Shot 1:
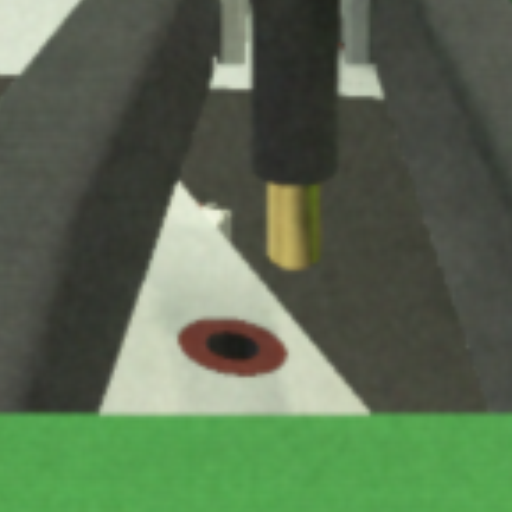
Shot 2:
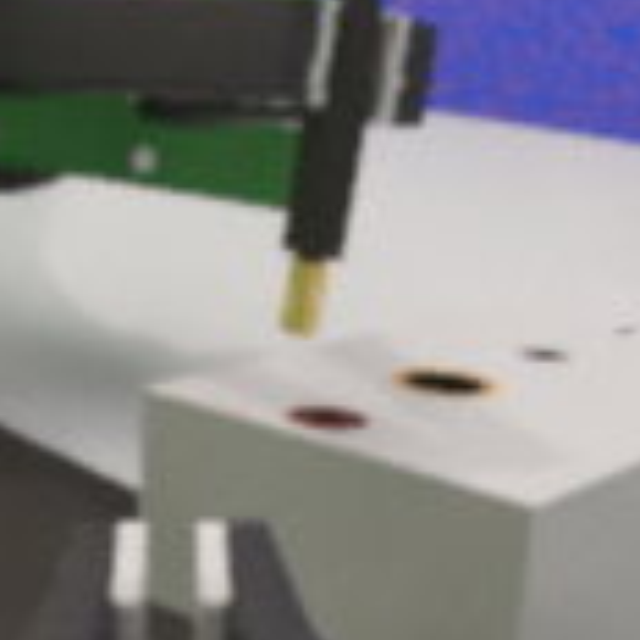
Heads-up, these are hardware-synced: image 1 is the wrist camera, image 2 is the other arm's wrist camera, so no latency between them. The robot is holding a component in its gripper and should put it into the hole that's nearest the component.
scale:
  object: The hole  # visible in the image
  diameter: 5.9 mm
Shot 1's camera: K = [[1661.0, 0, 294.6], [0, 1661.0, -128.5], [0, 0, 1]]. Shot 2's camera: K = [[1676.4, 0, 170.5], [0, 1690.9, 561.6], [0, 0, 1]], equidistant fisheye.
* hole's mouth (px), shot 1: [232, 346]
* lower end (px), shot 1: [295, 260]
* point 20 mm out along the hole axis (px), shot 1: [263, 173]
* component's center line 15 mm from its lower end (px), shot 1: [295, 130]
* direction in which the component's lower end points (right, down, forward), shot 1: [0.00, 0.95, 0.31]
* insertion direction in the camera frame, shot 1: [-0.17, 0.96, 0.22]
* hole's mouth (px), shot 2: [327, 418]
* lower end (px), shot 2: [297, 335]
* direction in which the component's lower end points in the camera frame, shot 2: [-0.17, 0.96, 0.23]
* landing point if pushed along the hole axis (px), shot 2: [291, 416]
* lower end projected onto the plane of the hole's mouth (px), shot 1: [276, 360]
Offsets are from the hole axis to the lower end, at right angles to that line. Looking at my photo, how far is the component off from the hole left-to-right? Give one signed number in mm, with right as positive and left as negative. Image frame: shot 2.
-5.0 mm
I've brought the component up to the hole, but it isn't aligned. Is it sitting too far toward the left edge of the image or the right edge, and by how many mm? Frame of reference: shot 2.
The left edge, 5.0 mm
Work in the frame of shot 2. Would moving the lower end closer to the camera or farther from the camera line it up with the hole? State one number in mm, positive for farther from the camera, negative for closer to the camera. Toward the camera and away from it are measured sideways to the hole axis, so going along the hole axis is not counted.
0.8
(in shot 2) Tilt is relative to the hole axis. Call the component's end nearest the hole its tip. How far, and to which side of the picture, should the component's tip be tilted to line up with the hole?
6.3° to the right
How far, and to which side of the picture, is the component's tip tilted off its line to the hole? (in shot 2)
6.3° to the left
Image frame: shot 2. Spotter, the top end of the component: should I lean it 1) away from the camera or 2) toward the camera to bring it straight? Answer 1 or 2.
2
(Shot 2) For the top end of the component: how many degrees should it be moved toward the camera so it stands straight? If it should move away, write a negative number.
+8.8°
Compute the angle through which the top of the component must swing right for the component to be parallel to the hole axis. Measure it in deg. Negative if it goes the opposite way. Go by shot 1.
9.3
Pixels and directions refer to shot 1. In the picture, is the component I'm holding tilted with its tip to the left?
No
